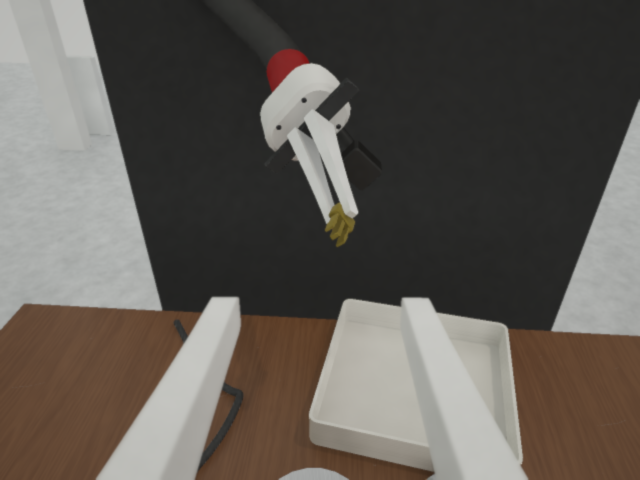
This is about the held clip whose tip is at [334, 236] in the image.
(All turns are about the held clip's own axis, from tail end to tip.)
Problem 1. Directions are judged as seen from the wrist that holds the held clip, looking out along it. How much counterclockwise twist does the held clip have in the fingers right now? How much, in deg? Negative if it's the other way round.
10
